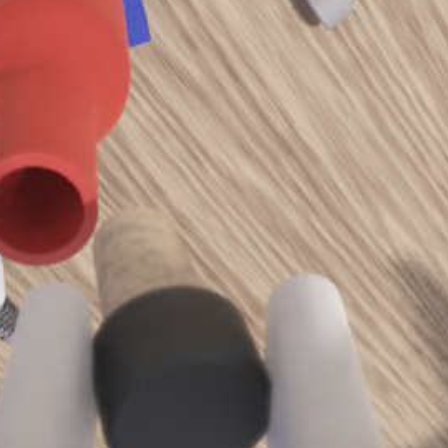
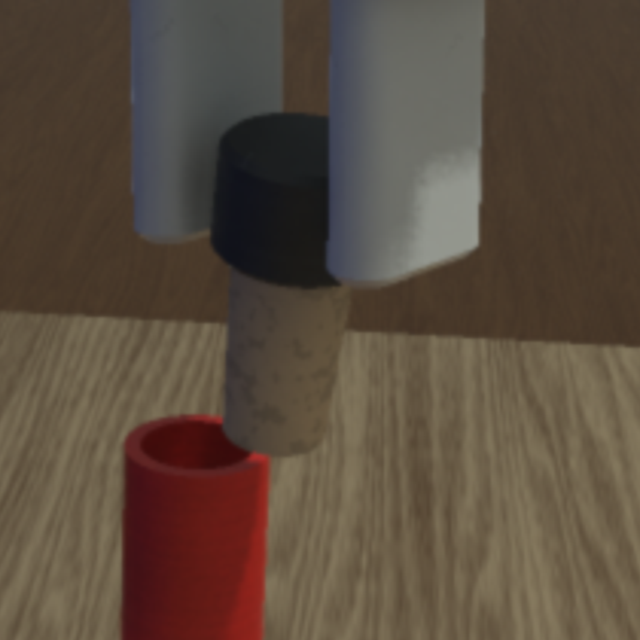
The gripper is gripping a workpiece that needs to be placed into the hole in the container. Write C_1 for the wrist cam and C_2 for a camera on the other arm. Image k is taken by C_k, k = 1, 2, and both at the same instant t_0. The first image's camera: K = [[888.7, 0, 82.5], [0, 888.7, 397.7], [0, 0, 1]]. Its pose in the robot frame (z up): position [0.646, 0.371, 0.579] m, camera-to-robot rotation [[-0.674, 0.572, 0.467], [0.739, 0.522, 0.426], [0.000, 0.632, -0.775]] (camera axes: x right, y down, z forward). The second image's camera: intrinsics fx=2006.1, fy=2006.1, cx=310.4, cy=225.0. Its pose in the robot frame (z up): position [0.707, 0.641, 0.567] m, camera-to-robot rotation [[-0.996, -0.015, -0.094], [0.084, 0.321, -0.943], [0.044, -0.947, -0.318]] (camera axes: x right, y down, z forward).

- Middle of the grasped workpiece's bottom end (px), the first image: (134, 245)
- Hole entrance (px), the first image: (35, 211)
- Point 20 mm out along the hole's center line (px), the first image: (29, 283)
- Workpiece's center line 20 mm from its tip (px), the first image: (161, 329)
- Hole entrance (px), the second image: (197, 444)
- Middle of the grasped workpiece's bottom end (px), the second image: (273, 429)
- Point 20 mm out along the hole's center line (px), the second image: (201, 297)
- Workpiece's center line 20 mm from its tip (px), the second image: (291, 282)
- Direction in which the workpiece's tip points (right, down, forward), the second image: [-0.11, 0.90, 0.42]
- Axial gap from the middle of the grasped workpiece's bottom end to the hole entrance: 7.5 mm
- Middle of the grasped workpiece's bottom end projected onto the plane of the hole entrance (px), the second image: (271, 485)
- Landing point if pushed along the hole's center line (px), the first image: (132, 220)
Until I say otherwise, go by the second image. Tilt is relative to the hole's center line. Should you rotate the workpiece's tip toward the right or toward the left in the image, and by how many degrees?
Toward the right, 4°
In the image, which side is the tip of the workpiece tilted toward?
Left
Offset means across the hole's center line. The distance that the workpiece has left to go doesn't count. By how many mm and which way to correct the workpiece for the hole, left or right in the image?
9.4 mm left
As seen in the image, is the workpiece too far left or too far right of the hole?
Too far right
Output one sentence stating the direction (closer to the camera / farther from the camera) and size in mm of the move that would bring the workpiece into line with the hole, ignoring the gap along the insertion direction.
Move it 11.1 mm farther from the camera.
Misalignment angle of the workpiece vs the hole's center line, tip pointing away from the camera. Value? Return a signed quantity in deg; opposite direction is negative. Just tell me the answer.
7
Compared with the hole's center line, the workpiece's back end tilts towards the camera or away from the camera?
Towards
